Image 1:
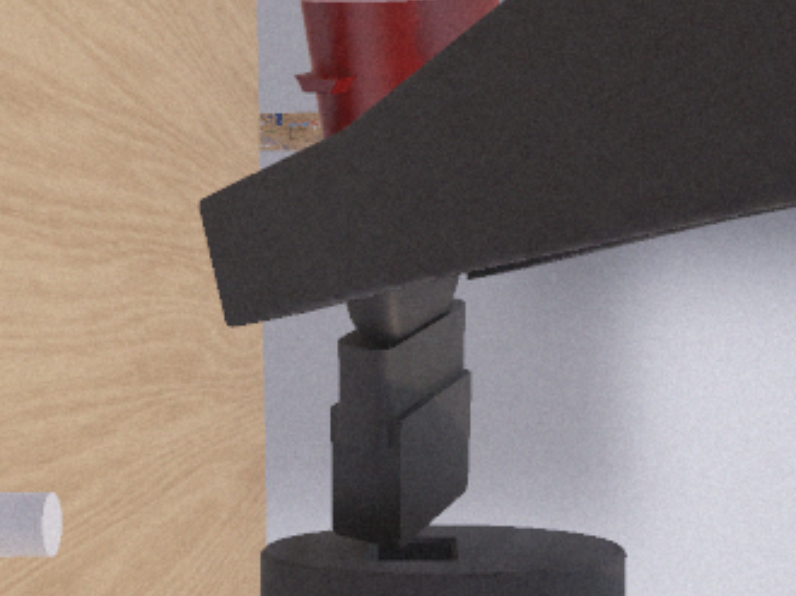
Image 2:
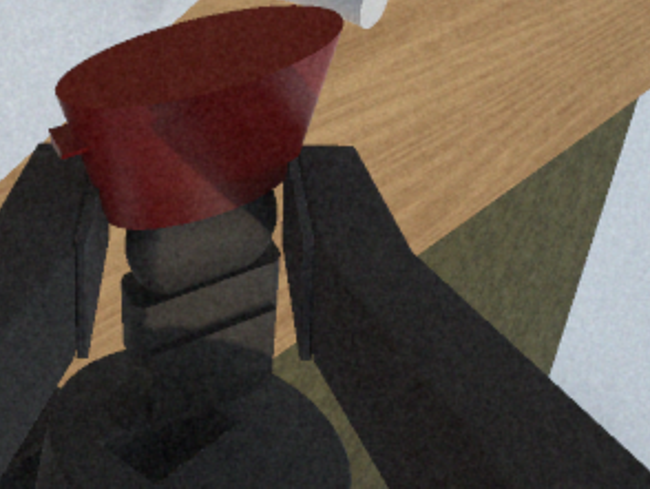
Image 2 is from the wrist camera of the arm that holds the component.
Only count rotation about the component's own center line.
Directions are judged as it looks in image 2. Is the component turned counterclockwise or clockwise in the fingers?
Counterclockwise
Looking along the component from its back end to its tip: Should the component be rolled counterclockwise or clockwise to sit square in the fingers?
Clockwise
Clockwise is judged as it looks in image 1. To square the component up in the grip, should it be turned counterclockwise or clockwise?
Clockwise
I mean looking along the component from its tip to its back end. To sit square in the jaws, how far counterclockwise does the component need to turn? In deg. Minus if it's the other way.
26
